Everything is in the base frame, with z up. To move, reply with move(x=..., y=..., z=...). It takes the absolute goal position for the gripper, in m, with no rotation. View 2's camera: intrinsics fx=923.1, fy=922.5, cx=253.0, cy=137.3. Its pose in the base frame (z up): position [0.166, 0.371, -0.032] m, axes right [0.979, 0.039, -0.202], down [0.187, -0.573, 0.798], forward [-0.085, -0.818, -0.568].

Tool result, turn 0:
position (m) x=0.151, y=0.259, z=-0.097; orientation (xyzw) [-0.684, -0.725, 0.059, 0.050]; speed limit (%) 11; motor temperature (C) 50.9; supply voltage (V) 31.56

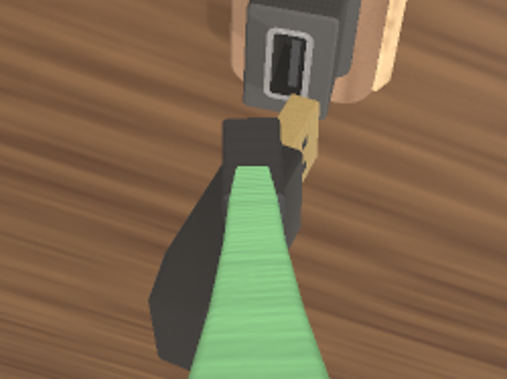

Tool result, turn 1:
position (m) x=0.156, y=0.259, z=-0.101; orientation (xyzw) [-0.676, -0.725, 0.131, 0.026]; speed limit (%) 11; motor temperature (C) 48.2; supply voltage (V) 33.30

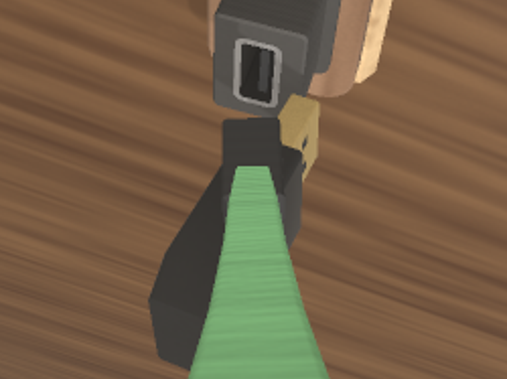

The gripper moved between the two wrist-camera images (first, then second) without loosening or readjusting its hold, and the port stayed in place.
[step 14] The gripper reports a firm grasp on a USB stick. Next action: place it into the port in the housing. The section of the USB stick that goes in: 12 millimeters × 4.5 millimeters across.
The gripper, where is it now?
x=0.156, y=0.259, z=-0.101

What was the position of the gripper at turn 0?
x=0.151, y=0.259, z=-0.097

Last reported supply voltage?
33.30 V
